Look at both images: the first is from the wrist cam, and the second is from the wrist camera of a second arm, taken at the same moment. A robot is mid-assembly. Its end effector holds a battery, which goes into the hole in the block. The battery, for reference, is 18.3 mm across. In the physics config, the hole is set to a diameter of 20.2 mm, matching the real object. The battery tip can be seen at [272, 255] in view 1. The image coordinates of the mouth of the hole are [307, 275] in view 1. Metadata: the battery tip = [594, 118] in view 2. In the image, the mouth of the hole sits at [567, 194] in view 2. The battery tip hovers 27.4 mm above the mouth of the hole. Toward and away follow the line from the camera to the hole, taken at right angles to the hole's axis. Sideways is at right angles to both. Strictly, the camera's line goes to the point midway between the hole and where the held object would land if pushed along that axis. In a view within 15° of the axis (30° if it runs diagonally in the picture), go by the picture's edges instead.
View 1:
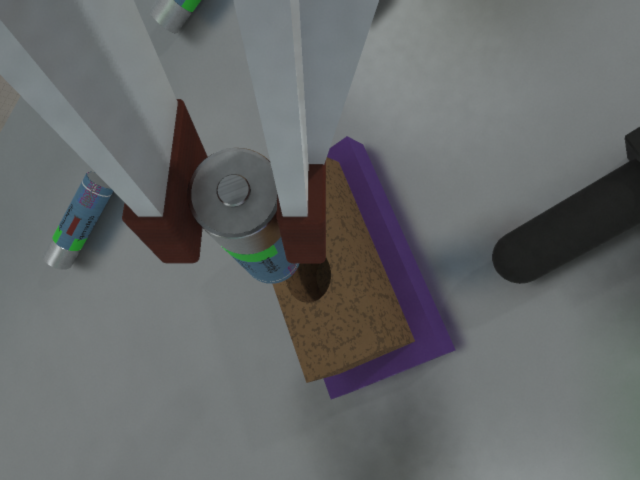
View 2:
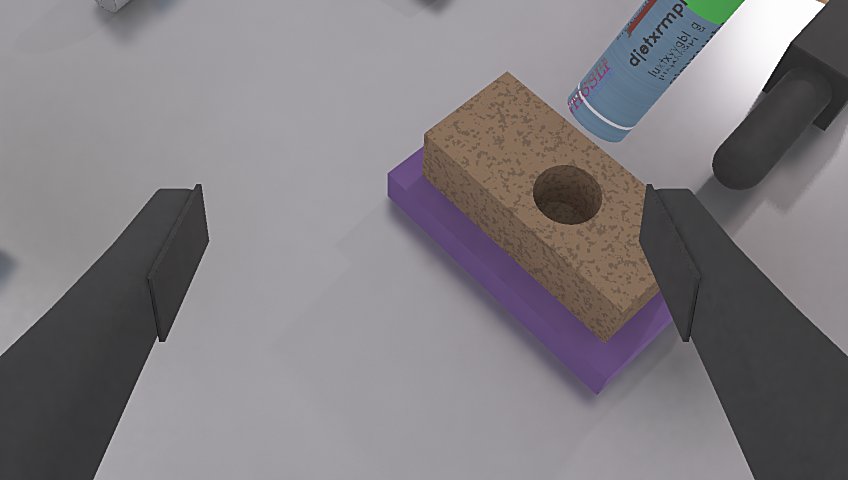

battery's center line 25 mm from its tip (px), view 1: [261, 237]
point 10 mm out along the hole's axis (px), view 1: [291, 274]
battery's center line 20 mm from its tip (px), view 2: [642, 61]
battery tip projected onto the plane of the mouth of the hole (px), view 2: [575, 174]
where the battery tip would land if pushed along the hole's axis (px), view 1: [319, 259]
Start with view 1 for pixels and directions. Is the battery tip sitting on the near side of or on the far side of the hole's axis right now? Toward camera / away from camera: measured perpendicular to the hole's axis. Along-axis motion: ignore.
near side
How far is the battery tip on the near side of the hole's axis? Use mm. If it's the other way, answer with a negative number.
4.6
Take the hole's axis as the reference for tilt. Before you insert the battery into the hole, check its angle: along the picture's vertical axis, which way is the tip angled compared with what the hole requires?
Down
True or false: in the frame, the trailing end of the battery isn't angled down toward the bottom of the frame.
True
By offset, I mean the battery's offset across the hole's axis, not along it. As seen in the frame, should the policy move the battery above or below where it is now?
Below
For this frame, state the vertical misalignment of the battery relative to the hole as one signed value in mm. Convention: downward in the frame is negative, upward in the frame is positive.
+5.9 mm
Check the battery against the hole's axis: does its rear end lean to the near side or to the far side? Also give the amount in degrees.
31° to the near side
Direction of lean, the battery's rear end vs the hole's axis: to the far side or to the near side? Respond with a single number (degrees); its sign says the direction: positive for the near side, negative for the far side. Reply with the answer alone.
31
